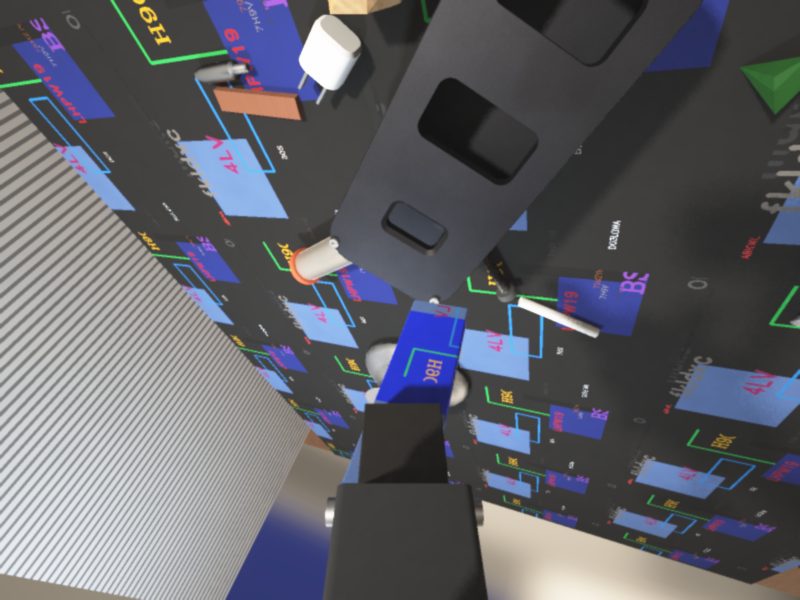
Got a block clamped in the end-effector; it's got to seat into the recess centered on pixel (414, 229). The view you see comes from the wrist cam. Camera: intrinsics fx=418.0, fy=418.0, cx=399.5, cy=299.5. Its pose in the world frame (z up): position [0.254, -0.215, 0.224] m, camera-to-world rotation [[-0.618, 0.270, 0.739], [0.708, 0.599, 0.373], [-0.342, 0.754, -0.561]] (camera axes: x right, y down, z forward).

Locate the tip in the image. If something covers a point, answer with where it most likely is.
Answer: [440, 312]
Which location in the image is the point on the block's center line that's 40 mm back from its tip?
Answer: [417, 388]
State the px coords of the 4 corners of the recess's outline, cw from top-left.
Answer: [397, 202], [446, 232], [430, 254], [383, 226]
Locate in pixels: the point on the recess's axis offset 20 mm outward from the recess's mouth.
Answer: [404, 252]
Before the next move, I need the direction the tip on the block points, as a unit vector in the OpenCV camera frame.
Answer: [0.25, -0.56, 0.79]
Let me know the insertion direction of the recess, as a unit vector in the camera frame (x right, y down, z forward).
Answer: [0.22, -0.60, 0.77]
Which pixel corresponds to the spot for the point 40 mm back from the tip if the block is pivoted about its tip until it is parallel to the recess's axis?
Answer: [421, 393]
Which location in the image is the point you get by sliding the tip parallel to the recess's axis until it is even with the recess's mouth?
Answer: [453, 256]
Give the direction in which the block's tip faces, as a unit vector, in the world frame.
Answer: [0.28, 0.14, -0.95]
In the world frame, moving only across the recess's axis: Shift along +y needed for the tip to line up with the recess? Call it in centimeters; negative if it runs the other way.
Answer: -2.15
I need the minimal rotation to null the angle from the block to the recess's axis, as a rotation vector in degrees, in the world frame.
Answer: [-3, 1, -1]
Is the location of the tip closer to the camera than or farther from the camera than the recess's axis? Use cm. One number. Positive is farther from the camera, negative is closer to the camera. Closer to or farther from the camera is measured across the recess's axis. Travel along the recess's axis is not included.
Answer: 0.76
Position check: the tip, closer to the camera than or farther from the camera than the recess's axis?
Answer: Farther
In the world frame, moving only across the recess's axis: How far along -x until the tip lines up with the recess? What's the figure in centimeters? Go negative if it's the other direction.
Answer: -0.50
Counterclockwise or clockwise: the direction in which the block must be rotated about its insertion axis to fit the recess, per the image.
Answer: clockwise
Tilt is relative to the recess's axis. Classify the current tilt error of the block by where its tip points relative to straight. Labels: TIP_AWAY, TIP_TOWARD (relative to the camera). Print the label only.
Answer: TIP_AWAY
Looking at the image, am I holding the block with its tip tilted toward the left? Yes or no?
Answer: No
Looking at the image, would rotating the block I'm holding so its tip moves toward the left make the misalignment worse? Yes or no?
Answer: No
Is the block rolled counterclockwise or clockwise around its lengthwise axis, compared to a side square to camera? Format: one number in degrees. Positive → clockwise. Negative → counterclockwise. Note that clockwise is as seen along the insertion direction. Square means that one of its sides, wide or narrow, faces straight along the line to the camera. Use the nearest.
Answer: -8.9
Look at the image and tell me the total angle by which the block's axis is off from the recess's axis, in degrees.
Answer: 3.3 deg
